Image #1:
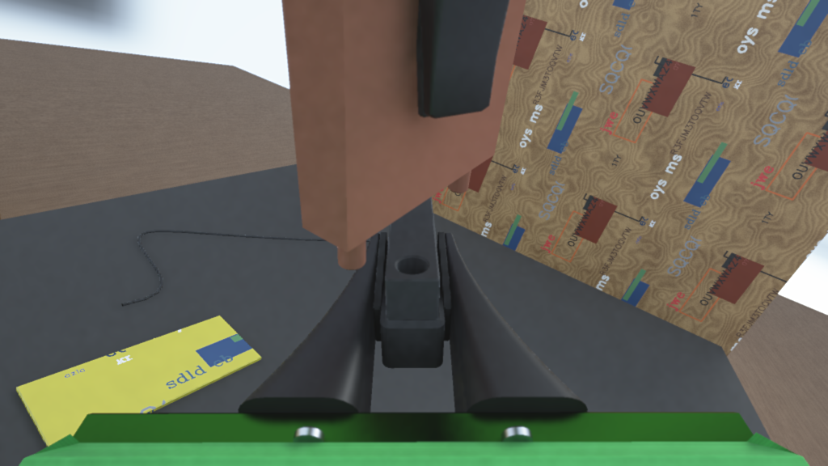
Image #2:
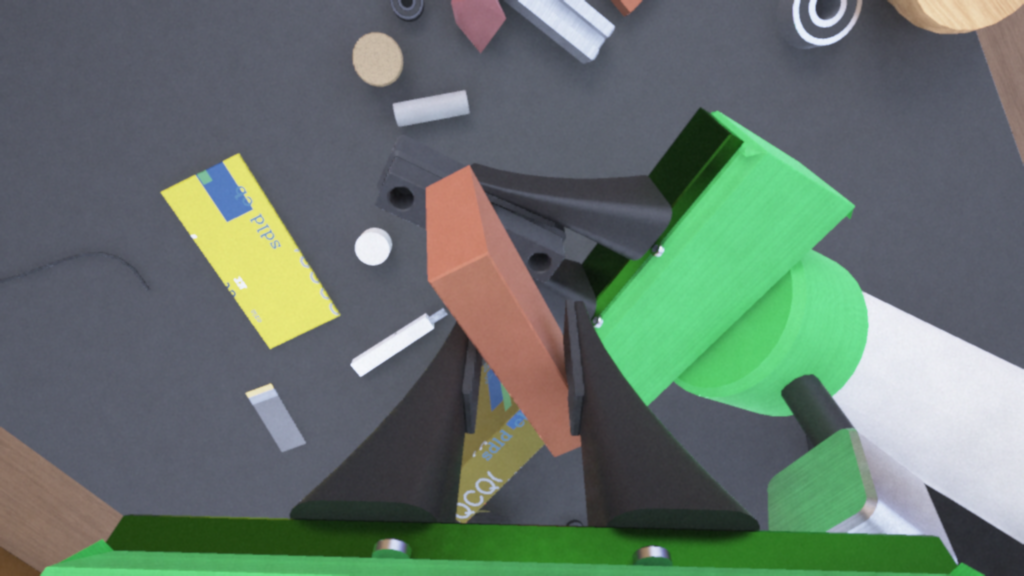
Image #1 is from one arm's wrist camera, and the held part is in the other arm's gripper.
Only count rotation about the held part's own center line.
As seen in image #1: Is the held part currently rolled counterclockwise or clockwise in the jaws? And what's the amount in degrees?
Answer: Counterclockwise, 25°

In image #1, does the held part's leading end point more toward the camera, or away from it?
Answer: Away

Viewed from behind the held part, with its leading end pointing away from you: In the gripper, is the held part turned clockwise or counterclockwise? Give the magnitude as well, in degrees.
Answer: Counterclockwise, 25°
